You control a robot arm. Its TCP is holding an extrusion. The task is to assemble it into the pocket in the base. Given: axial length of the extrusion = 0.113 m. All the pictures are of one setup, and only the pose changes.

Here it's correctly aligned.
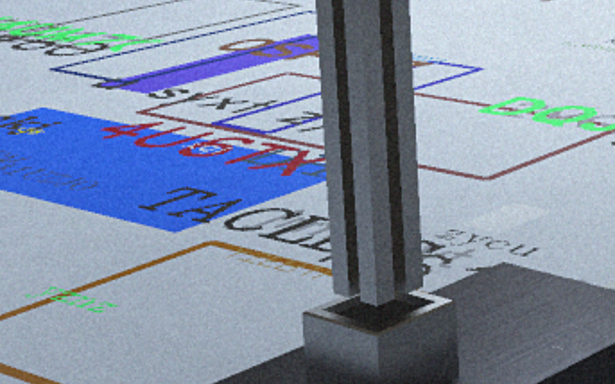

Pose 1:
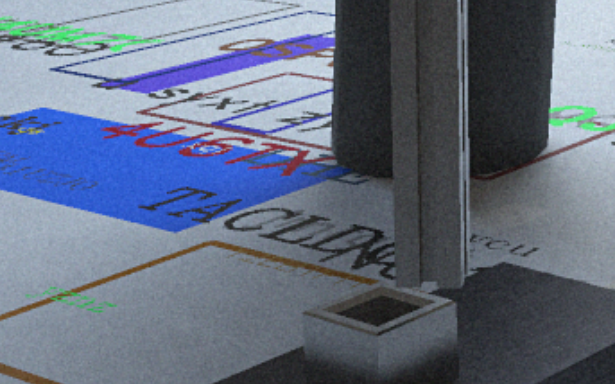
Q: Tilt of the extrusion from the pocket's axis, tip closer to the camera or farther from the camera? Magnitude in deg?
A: Closer, 2 degrees
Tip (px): (433, 277)
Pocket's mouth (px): (379, 305)

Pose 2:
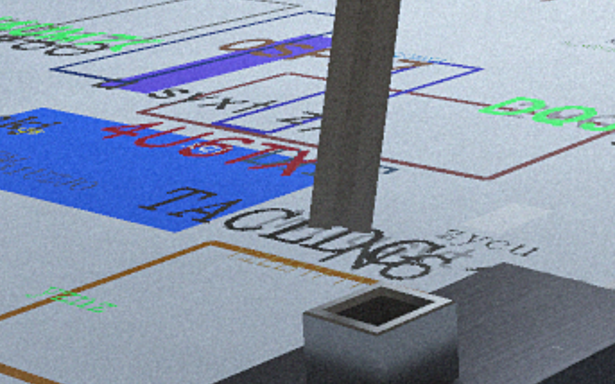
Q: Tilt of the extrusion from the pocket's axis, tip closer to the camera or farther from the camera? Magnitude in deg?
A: Closer, 6 degrees
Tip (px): (340, 224)
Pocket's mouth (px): (379, 305)

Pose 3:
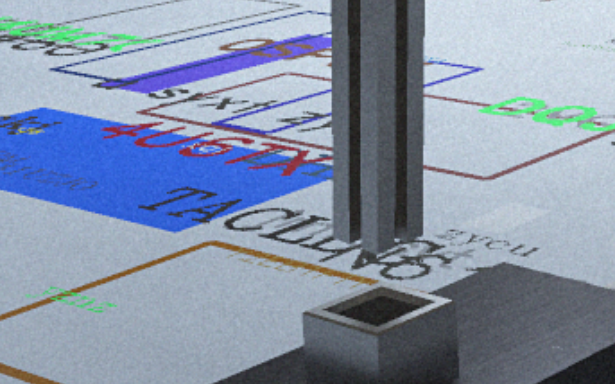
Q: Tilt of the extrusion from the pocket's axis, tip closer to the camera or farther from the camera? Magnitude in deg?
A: Farther, 5 degrees
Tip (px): (378, 236)
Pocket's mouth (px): (379, 305)

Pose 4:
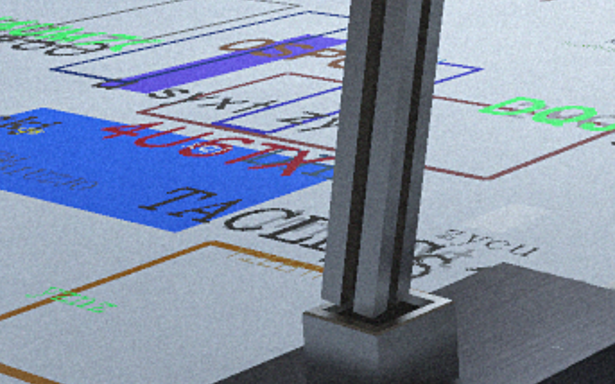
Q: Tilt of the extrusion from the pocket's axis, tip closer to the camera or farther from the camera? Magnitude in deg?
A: Farther, 8 degrees
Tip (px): (365, 297)
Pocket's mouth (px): (379, 305)

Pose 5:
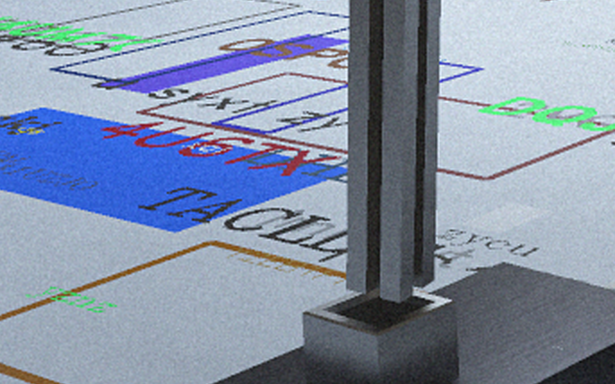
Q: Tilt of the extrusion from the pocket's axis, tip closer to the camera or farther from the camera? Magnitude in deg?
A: Farther, 4 degrees
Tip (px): (390, 284)
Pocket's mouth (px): (379, 305)
